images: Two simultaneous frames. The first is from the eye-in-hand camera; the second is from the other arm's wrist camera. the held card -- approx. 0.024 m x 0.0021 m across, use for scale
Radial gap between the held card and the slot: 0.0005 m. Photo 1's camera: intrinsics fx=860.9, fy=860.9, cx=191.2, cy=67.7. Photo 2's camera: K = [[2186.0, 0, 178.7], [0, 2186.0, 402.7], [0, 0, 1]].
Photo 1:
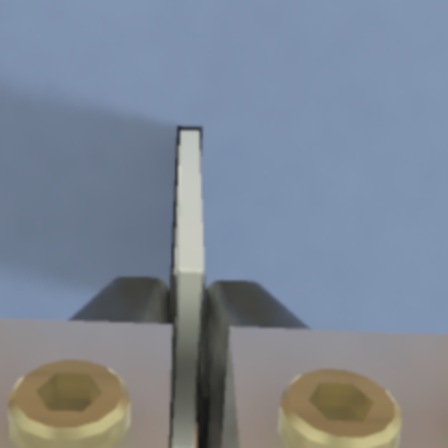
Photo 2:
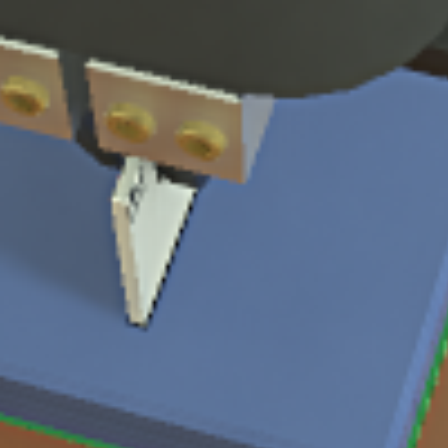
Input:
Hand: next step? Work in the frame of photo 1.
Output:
It's lined up and straight, so guide it straight in.
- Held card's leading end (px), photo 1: (185, 223)
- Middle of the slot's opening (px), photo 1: (185, 222)
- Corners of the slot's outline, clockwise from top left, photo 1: (177, 125), (203, 126), (193, 313), (168, 312)
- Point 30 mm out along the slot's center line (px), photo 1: (184, 379)
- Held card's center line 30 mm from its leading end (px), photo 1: (184, 380)
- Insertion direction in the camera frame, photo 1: [-0.01, -0.29, 0.96]
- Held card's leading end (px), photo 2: (165, 248)
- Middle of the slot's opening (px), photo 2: (165, 249)
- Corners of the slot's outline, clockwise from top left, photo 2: (183, 171), (203, 176), (146, 329), (125, 324)
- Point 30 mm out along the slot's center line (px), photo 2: (151, 130)
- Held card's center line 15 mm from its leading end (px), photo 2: (158, 191)
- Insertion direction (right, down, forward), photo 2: [0.05, 0.43, 0.90]
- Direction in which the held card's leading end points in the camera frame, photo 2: [0.05, 0.43, 0.90]
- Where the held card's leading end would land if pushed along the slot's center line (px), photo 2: (165, 249)
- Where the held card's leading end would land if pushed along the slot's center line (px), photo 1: (185, 222)
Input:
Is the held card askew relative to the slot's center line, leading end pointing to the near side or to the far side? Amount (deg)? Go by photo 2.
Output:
0°
